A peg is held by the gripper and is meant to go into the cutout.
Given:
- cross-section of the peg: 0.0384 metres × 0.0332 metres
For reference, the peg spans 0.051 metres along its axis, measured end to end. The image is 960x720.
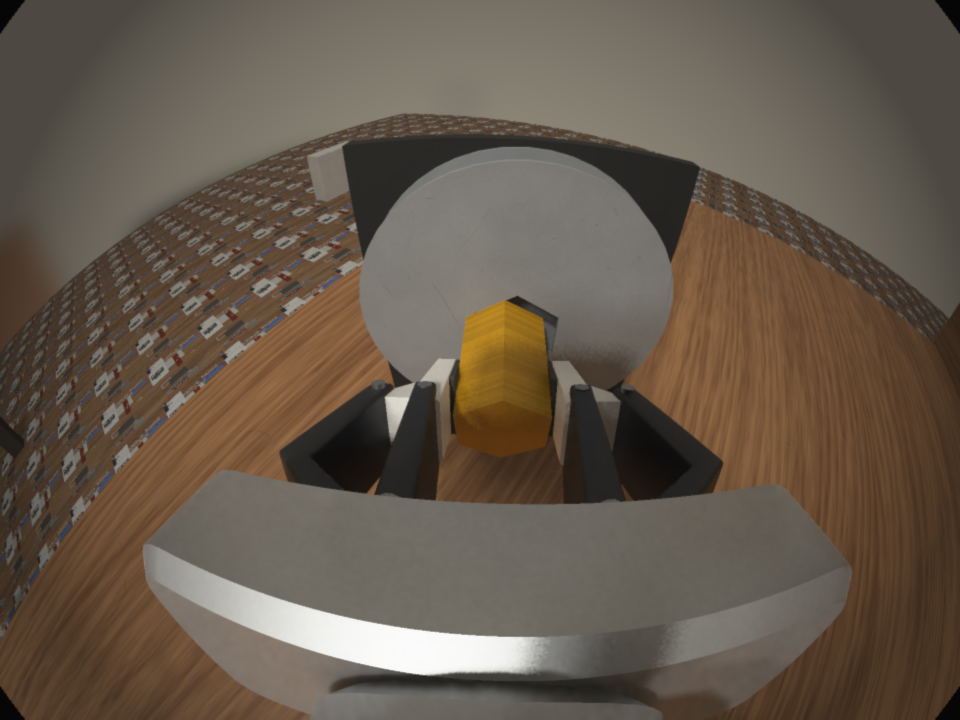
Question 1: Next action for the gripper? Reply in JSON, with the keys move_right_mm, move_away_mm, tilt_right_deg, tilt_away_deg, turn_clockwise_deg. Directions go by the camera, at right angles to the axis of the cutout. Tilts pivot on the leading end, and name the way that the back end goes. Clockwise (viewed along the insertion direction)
{"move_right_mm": 4.5, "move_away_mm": 0.2, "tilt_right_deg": 0, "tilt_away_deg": 0, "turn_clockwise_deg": 2}
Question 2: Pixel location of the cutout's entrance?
(514, 334)
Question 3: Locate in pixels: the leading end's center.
(504, 334)
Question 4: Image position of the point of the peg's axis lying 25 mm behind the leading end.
(503, 376)
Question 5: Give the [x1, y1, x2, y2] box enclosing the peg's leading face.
[466, 302, 542, 361]
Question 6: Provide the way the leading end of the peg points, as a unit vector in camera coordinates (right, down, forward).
[0.06, -0.73, 0.68]
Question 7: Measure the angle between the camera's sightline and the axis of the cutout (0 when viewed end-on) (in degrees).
42.9°
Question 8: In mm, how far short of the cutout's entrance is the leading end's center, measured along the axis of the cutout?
0 mm
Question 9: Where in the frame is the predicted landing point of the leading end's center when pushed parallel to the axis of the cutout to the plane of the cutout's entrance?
(504, 333)
